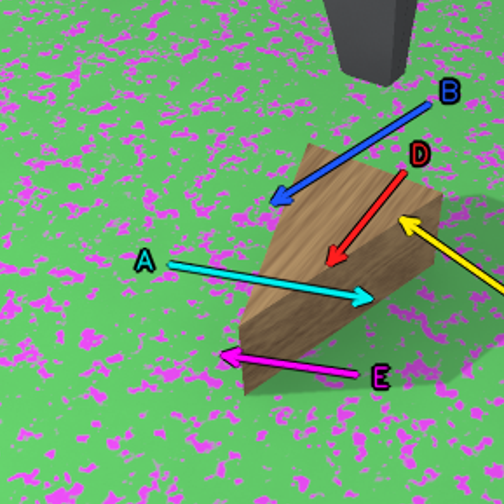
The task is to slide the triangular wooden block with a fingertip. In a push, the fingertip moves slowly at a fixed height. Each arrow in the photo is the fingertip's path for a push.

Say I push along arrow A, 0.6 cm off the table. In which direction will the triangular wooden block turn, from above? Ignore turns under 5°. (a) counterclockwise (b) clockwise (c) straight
a

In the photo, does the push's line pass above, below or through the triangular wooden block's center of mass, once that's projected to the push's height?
Below it

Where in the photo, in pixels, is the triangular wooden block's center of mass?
[332, 251]

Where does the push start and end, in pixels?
From [170, 264] to [369, 298]
